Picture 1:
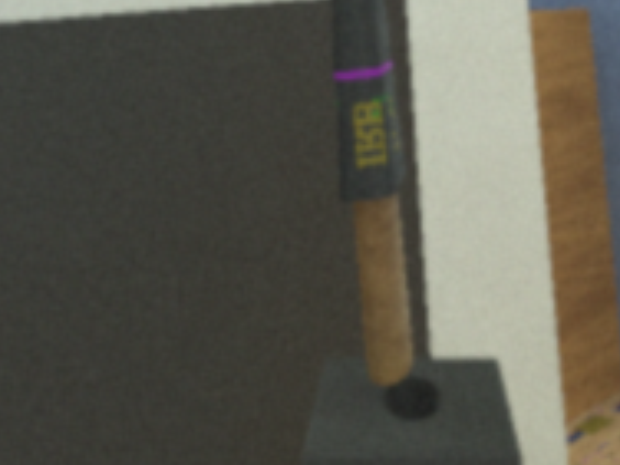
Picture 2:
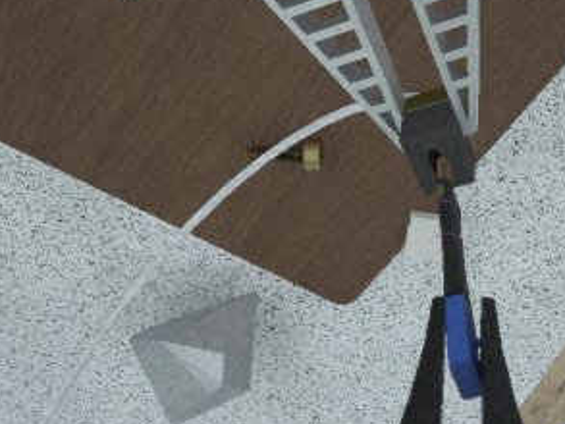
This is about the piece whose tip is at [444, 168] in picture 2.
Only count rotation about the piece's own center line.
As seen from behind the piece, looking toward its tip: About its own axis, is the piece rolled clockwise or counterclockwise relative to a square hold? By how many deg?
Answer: counterclockwise, 16°
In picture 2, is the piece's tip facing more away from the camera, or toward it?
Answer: away
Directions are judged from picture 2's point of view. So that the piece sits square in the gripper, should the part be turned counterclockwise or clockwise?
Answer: clockwise
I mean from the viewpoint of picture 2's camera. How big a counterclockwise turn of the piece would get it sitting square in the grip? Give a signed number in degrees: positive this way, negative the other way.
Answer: -16
